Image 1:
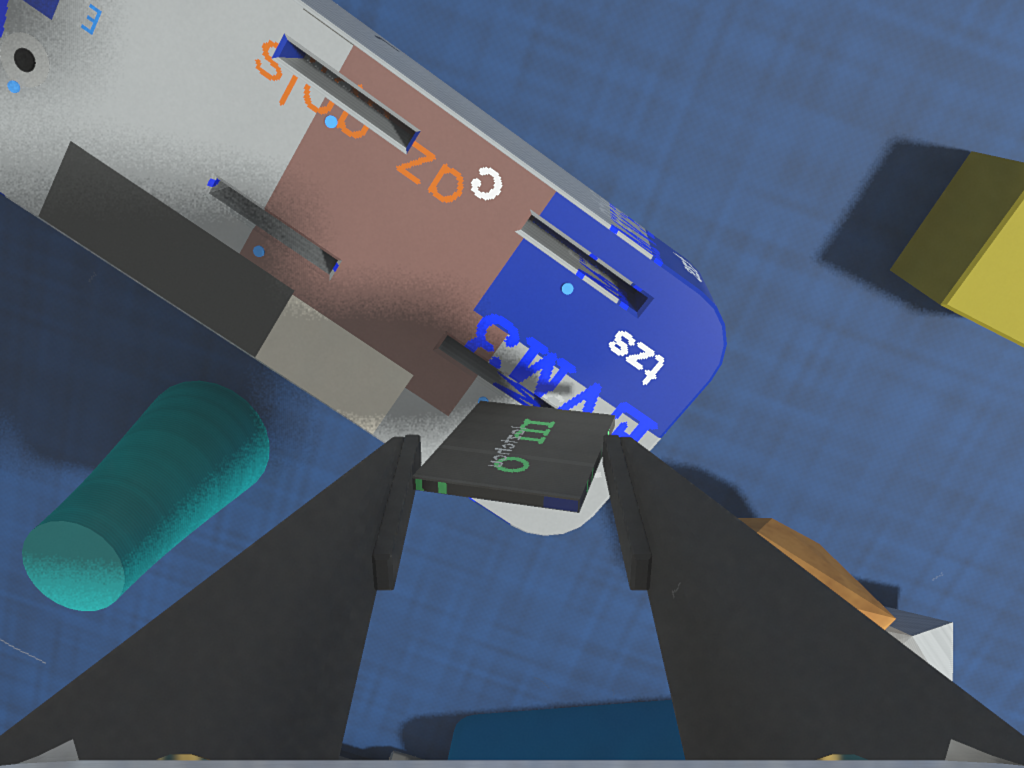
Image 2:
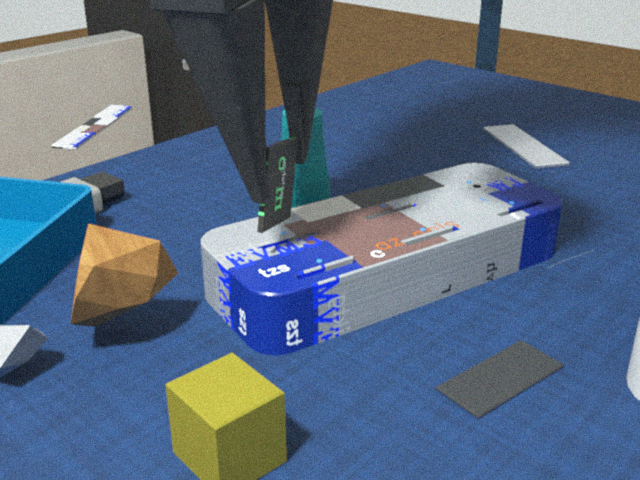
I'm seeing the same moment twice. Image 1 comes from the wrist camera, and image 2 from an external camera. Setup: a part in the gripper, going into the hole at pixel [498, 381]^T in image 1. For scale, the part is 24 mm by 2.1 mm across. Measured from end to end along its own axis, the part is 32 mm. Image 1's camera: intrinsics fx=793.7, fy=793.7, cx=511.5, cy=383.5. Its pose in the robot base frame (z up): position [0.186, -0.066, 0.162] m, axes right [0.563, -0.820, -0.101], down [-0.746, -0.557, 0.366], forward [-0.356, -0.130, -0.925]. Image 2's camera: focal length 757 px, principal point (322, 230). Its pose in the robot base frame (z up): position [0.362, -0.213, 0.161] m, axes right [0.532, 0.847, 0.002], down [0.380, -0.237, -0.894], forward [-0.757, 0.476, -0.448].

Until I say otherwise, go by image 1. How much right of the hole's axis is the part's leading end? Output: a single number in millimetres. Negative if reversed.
+9.7

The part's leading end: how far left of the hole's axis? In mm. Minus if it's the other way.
-9.7

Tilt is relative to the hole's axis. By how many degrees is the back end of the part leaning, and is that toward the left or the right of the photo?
10.0°, toward the left.

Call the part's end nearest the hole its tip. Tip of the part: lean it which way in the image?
Left

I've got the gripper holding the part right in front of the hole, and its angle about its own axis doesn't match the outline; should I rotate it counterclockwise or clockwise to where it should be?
Rotate it 34.4° clockwise.
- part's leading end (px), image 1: (546, 412)
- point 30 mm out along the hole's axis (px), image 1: (475, 453)
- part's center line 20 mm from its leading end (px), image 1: (516, 459)
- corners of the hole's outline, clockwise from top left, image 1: (446, 336), (558, 411), (548, 424), (437, 349)
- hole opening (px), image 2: (289, 238)
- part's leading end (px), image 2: (274, 224)
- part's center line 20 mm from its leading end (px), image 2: (278, 173)
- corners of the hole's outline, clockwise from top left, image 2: (259, 244), (315, 229), (319, 232), (263, 248)
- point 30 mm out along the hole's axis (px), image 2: (288, 167)
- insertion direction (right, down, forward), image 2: [0.00, 0.89, 0.45]
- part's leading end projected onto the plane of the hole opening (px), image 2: (275, 248)
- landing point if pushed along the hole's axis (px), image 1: (549, 391)
